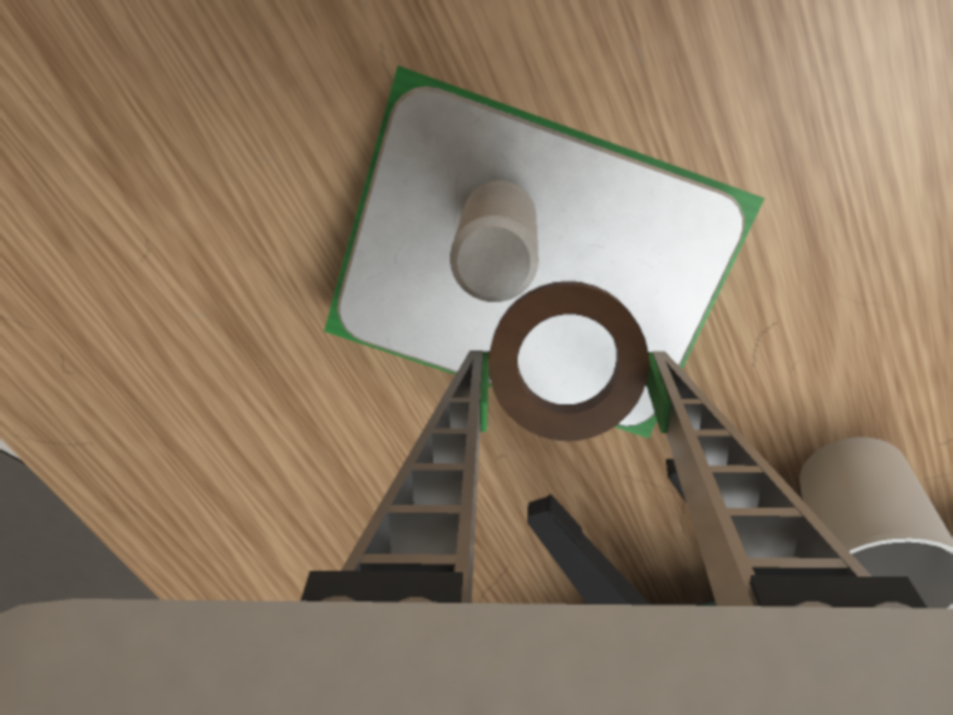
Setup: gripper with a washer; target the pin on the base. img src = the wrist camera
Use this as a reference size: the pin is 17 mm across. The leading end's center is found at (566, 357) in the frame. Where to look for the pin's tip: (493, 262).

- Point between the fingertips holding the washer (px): (566, 364)
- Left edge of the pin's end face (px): (457, 263)
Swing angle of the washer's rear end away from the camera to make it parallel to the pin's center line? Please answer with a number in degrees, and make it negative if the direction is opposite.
10
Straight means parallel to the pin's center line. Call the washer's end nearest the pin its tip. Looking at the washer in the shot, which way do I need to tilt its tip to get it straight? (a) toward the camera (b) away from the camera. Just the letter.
a
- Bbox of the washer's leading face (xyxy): [490, 280, 644, 430]
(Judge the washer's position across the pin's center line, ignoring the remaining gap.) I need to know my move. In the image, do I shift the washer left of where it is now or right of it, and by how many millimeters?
Left of it, 13.4 mm
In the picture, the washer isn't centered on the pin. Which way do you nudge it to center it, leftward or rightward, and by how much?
Leftward, 13.4 mm
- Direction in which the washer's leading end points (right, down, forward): [0.05, -0.23, 0.97]
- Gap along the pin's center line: 11.0 mm
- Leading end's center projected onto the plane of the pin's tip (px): (564, 335)
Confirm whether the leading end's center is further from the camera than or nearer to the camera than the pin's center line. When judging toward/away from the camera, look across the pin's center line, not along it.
Further
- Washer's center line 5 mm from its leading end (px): (568, 363)
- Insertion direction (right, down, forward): [0.05, -0.40, 0.92]
